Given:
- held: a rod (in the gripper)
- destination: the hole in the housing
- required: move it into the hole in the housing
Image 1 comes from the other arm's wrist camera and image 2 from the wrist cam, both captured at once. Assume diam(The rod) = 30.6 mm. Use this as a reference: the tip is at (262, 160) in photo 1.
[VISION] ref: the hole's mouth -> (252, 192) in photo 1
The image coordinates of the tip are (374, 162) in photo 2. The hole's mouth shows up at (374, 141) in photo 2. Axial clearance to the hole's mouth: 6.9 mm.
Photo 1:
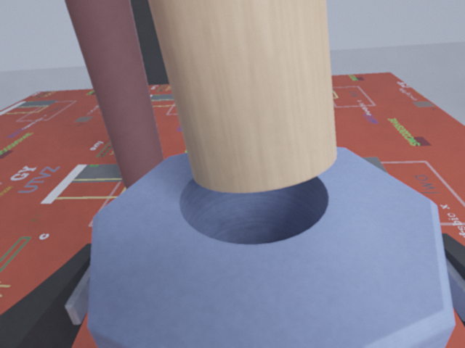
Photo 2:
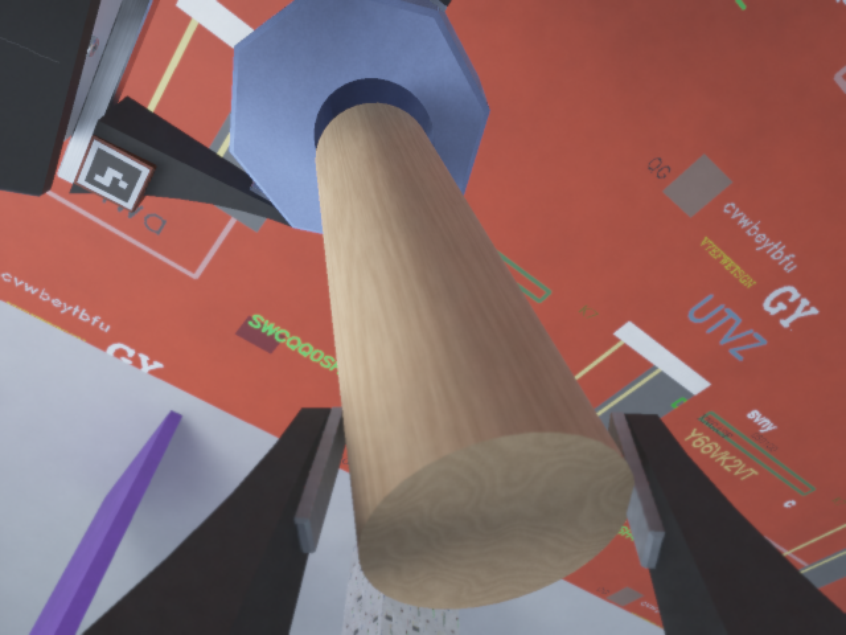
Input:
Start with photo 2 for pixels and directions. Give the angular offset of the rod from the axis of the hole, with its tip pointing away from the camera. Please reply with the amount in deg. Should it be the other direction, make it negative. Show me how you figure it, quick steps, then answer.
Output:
Tip at (374, 162)
50 mm back along its center line: (406, 256)
If it were straight, that would be at (357, 259)
The difference has a component of 10.6 px toward the camera
At about 4.48 px/mm, that's 10.6 / 4.48 = 2.4 mm
Its rear end leans asin(2.4 / 50) = 3° that way, so its tip points away from the camera
Answer: 3

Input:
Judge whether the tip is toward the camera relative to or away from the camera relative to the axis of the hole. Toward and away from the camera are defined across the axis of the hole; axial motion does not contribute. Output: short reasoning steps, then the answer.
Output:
Photo 2: tip at (374, 162), hole at (374, 141)
Photo 1: tip at (262, 160), hole at (252, 192)
Let g be the gap along the axis, d the offset away from photo 2's camera, and s the offset to the right in photo 2
s ≈ 1.0 mm
In photo 2 it looks 5.3 mm out along the axis: 0.34 g + 0.94 d - 0.01 s = 5.3
In photo 1 it looks 6.9 mm out along the axis: 0.82 g + 0.22 d + 0.53 s = 6.9
Solving: g = 6.9 mm, d = 3.1 mm
Answer: Away

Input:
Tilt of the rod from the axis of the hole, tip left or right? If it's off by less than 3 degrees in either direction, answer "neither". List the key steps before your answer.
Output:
Tip at (374, 162)
50 mm back along its center line: (406, 256)
If it were straight, that would be at (357, 259)
The difference has a component of 47.2 px right
At about 5.21 px/mm, that's 47.2 / 5.21 = 9.1 mm
Its rear end leans asin(9.1 / 50) = 10° that way, so its tip points left
Answer: Left

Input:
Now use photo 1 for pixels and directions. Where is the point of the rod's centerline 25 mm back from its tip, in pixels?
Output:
(242, 37)

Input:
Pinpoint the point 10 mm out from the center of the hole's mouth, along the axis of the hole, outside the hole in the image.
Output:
(250, 152)

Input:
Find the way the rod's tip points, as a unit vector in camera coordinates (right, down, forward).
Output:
[0.19, 0.92, 0.35]

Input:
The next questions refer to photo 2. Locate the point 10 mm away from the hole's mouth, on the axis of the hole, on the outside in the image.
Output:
(371, 154)

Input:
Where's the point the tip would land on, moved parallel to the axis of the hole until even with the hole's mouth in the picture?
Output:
(375, 152)

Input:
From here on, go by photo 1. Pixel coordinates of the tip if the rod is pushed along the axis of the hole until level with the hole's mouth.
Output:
(263, 186)

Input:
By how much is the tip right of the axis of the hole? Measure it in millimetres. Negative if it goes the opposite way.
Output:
2.4
